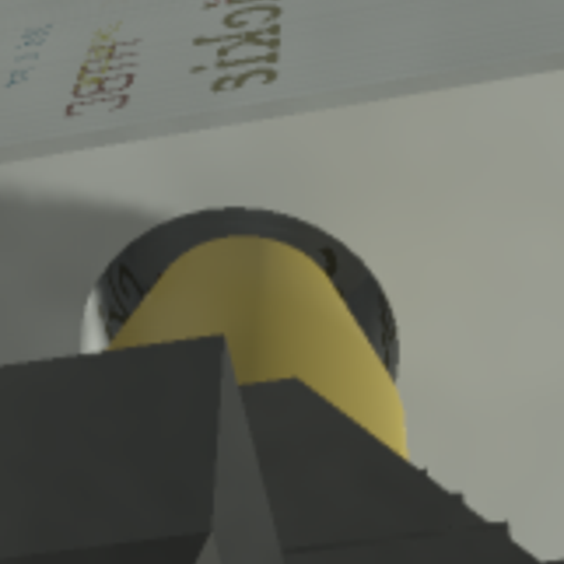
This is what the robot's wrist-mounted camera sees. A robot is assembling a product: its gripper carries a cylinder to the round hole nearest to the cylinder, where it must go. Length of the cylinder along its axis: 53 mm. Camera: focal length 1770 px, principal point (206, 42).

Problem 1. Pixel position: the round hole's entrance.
(239, 351)
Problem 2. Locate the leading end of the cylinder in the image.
(245, 314)
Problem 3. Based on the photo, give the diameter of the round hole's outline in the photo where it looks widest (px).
319
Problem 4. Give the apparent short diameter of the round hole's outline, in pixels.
278
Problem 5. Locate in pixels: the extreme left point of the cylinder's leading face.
(152, 306)
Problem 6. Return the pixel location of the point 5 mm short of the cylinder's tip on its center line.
(243, 362)
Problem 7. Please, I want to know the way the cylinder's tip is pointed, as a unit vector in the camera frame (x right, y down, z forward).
[0.05, -0.47, 0.88]
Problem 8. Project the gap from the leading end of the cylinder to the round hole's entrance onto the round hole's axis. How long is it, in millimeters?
2 mm
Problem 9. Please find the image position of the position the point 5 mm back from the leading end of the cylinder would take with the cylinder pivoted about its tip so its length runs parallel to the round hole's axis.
(242, 353)
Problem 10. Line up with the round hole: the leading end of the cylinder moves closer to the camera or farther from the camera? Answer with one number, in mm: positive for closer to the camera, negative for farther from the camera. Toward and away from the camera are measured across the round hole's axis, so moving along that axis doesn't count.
-4
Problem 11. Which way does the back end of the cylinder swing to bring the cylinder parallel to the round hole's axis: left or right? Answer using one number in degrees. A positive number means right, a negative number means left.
-1
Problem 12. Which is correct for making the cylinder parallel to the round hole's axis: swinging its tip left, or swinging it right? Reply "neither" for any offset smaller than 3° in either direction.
neither
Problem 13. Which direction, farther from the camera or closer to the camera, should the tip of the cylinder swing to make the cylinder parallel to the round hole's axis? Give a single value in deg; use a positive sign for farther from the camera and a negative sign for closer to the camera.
8
